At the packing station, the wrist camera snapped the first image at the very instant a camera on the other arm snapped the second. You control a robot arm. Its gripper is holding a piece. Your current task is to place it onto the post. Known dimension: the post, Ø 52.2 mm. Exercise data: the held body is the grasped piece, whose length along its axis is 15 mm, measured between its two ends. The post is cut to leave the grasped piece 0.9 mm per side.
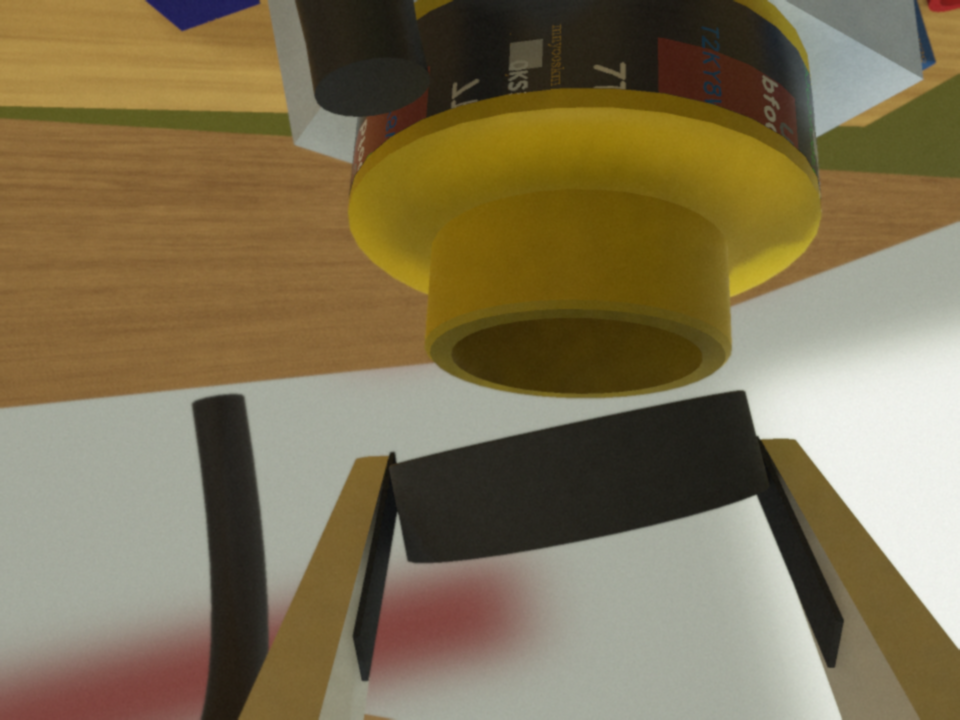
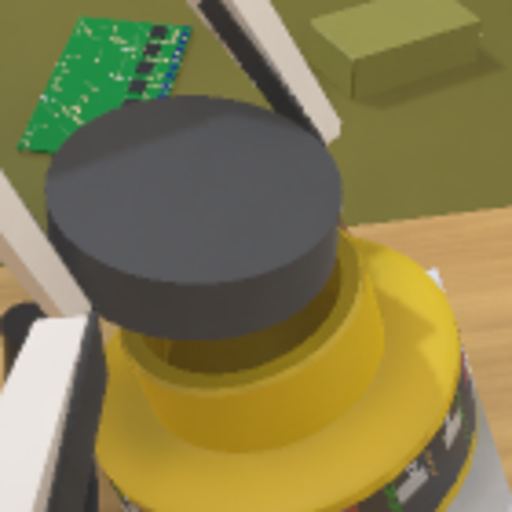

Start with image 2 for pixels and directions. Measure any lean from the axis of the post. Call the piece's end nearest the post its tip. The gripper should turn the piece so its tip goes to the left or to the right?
So the tip goes to the right.

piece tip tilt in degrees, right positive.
-17

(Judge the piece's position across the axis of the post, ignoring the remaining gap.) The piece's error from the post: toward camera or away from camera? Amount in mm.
Away from camera, 5.0 mm.

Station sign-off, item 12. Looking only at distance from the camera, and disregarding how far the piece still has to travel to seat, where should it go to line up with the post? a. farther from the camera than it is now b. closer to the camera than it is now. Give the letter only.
b

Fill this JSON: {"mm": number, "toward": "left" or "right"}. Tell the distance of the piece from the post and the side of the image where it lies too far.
{"mm": 4.4, "toward": "left"}

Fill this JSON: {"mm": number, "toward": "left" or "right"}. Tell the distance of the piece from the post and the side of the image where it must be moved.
{"mm": 4.4, "toward": "right"}
